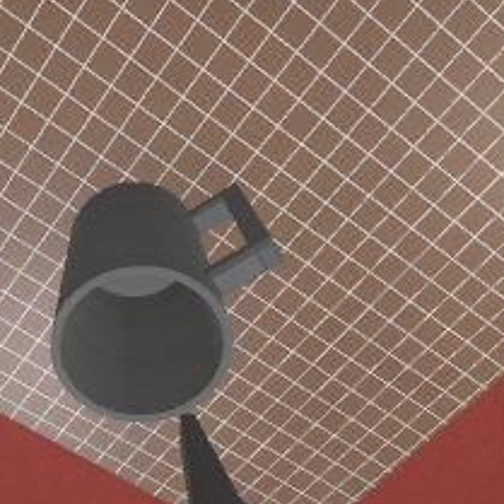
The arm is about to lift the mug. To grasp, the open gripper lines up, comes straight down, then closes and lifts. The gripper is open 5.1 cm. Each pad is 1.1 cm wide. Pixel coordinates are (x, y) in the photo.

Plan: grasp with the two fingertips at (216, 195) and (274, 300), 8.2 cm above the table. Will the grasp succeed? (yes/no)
yes
